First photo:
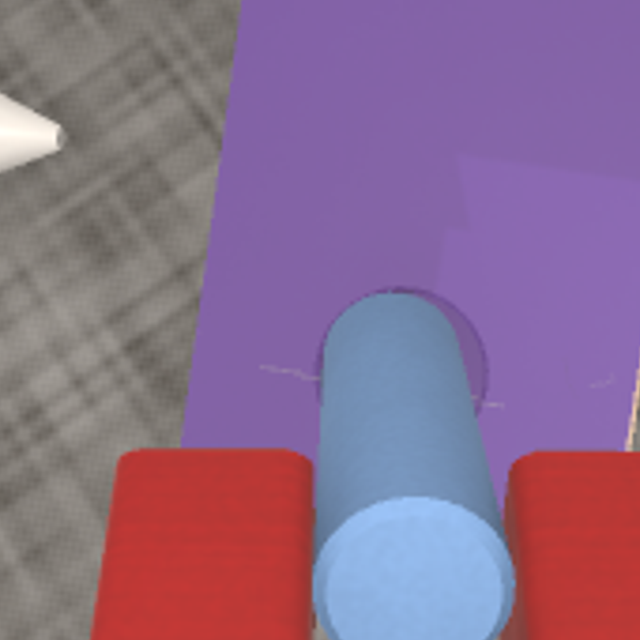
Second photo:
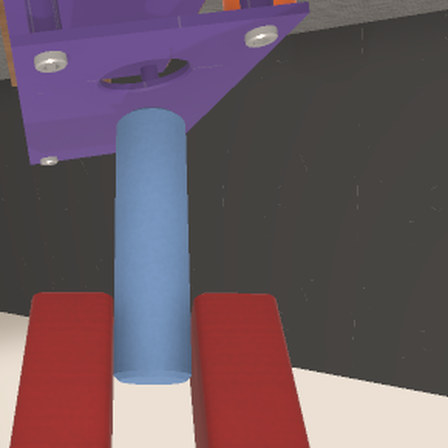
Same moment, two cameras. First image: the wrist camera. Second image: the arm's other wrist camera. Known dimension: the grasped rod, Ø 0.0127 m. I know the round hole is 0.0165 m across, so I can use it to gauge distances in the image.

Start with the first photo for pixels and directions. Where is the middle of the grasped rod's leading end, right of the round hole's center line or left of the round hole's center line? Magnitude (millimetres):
0.1 mm right

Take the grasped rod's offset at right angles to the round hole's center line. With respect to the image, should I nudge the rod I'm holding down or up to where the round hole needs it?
down

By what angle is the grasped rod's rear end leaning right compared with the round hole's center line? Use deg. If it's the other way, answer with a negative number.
+9

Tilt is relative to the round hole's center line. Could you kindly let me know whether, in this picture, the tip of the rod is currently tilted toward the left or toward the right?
The tip is tilted toward the left.

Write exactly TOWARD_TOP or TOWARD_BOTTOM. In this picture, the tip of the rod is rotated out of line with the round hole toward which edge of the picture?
TOWARD_TOP

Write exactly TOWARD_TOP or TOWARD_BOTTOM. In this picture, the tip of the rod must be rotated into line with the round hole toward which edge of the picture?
TOWARD_BOTTOM
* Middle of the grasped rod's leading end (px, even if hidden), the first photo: [391, 355]
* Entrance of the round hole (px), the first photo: [400, 374]
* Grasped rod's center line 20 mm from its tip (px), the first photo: [398, 434]
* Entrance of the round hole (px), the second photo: [144, 77]
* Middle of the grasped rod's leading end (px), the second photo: [150, 124]
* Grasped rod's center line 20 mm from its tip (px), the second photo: [151, 225]
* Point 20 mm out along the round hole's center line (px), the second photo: [161, 187]
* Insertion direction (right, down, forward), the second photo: [-0.16, -0.99, -0.06]
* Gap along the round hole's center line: 8.1 mm
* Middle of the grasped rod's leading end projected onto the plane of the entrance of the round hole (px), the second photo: [144, 80]
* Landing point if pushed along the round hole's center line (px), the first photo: [401, 357]
